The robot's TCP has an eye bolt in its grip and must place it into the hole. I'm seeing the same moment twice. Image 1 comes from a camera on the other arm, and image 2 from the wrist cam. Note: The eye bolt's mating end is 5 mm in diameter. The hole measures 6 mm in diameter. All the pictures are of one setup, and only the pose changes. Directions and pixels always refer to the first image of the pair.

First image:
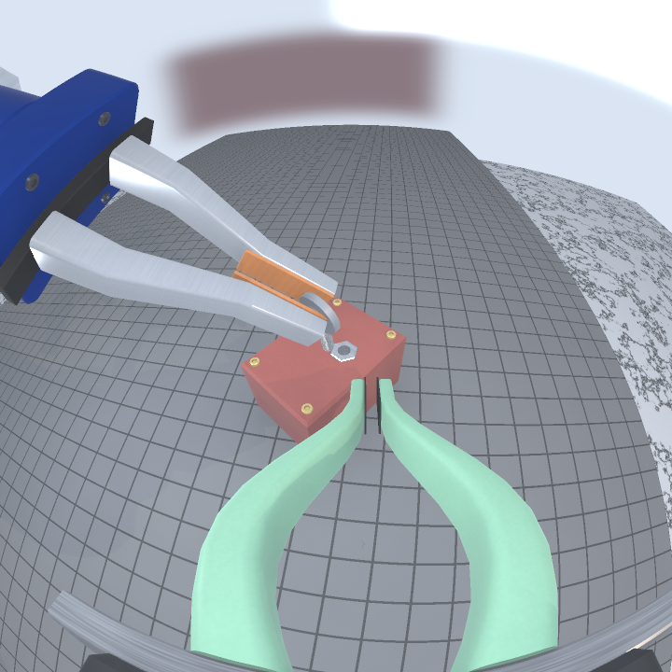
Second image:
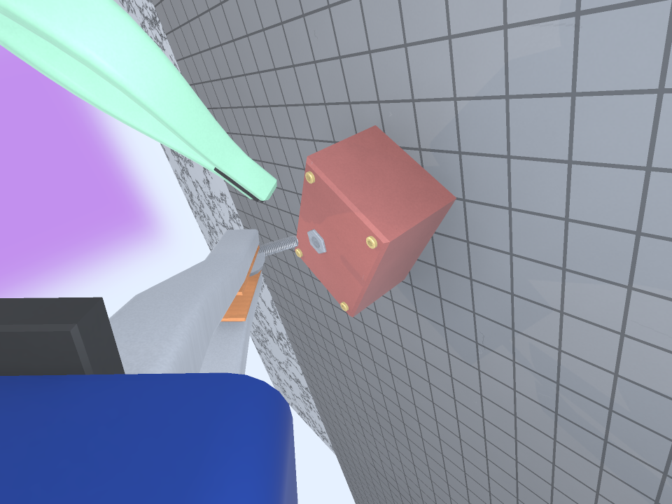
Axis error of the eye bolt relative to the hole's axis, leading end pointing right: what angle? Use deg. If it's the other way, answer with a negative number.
4
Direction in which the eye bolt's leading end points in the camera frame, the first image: [0.11, 0.50, 0.86]

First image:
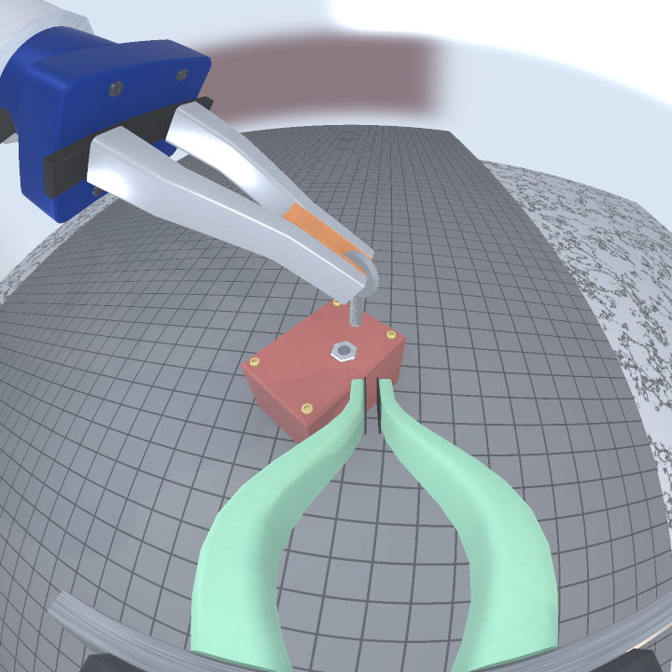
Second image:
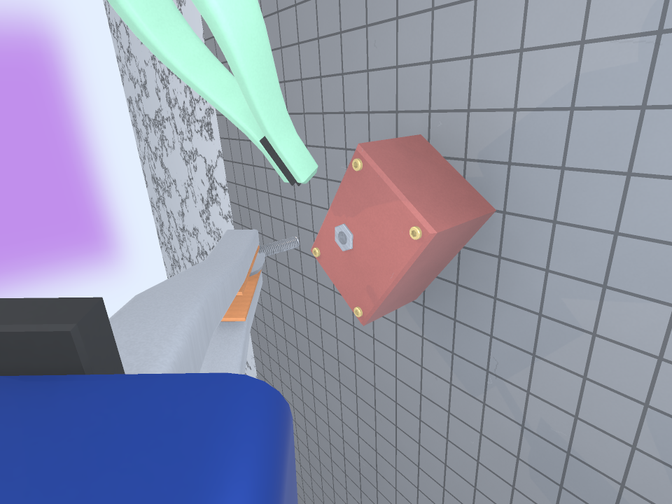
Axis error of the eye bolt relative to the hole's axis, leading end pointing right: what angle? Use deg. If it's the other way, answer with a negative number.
-2
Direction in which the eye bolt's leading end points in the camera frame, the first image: [0.01, 0.68, 0.74]

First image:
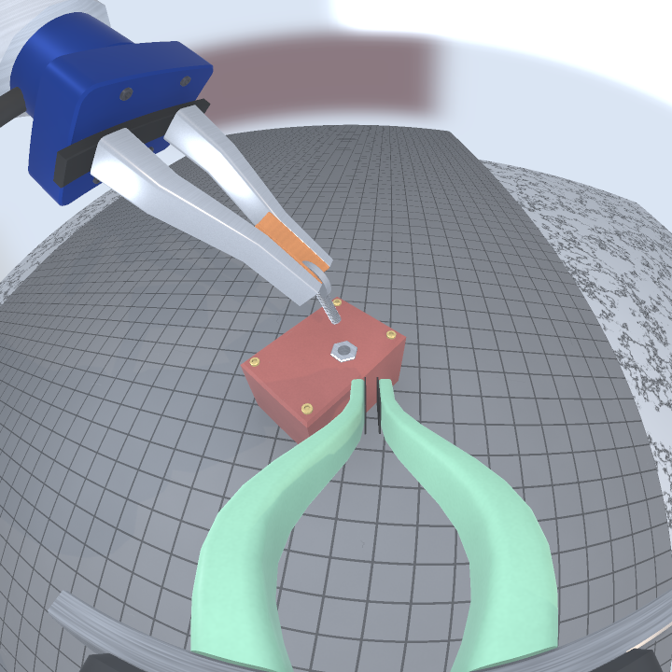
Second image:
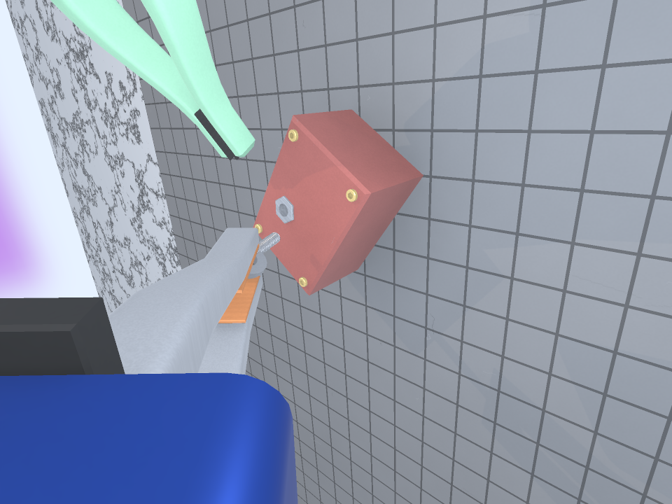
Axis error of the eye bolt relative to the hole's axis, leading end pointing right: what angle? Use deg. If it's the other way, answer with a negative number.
20
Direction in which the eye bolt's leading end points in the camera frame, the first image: [0.39, 0.68, 0.62]

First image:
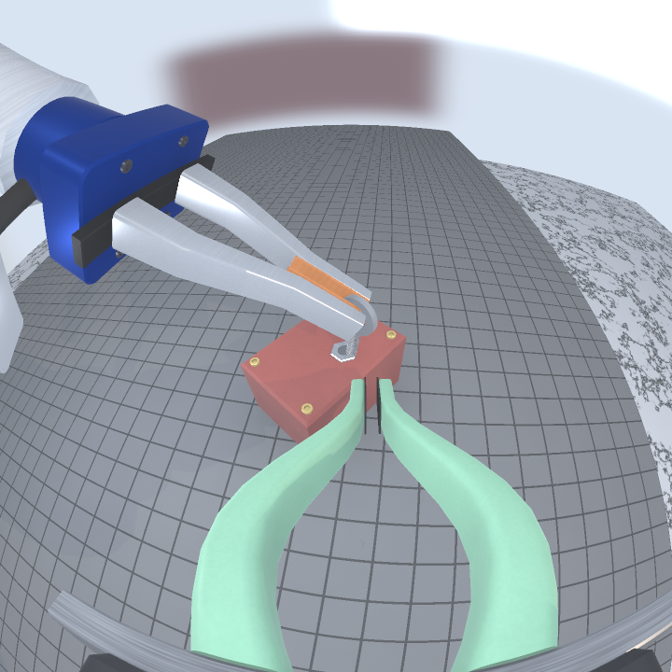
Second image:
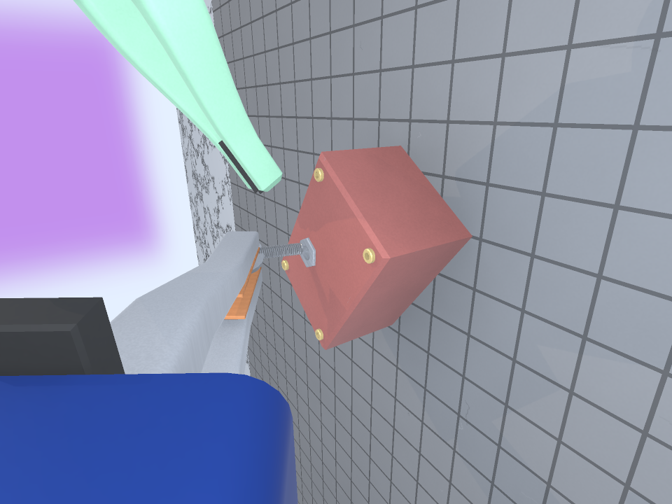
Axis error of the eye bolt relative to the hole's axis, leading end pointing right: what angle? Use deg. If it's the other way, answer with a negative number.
-7
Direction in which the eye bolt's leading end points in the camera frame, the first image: [-0.08, 0.63, 0.77]

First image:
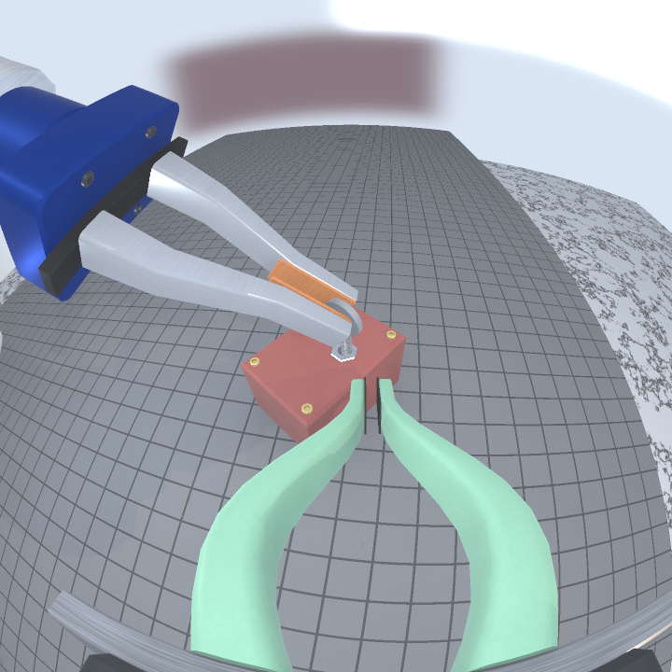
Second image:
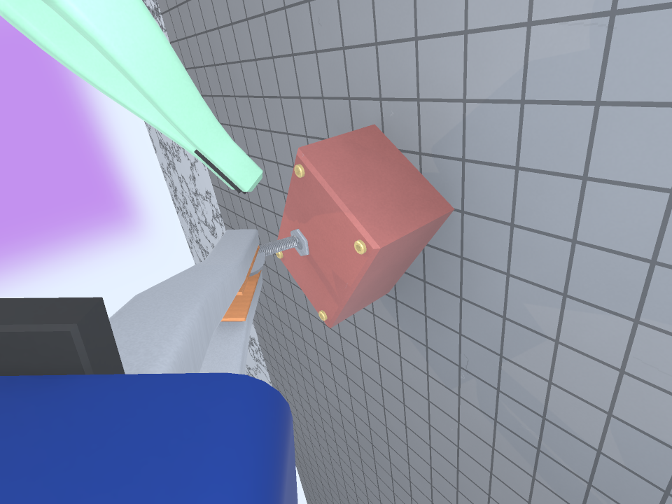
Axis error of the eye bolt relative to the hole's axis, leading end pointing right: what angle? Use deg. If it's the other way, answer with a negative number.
2
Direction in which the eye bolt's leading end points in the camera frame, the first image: [0.08, 0.58, 0.81]
